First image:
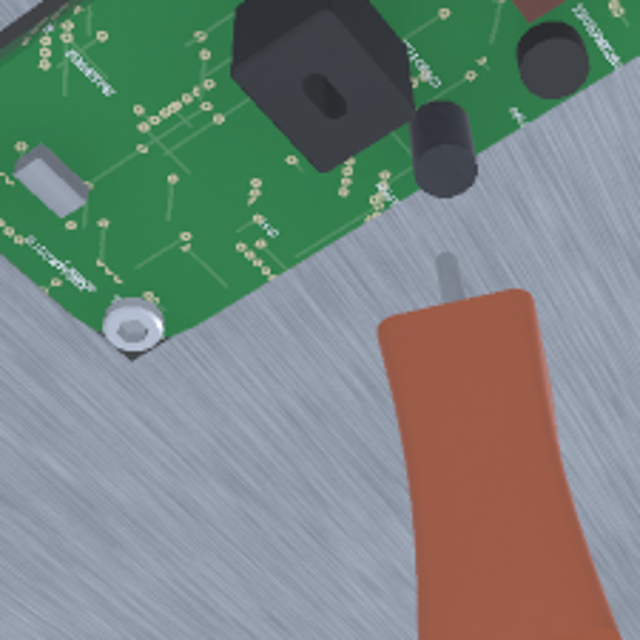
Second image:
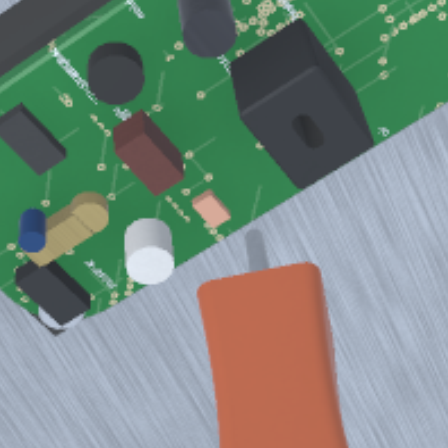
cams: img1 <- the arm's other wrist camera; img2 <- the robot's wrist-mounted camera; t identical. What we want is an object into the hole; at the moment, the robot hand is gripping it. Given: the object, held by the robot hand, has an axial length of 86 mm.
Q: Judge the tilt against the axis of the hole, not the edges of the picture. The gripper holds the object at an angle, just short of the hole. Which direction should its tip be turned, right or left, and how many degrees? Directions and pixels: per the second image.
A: Left, 2 degrees
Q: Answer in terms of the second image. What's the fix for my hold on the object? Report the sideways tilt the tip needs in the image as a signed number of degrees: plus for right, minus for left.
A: -2°
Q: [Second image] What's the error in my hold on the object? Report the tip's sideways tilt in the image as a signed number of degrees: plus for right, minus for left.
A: 2°
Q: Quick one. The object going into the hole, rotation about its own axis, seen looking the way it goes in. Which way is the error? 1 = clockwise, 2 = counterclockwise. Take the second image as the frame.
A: 1
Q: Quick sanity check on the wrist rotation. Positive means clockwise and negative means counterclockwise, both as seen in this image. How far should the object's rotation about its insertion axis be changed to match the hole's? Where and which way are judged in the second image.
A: -23°
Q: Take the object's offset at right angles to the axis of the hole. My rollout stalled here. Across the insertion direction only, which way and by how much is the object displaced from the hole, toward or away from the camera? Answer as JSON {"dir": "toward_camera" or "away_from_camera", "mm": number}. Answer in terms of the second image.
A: {"dir": "toward_camera", "mm": 5}
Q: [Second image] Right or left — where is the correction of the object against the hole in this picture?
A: Right
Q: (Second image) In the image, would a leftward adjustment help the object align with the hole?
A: No
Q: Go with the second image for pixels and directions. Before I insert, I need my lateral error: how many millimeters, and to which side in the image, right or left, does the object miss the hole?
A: 9 mm, left
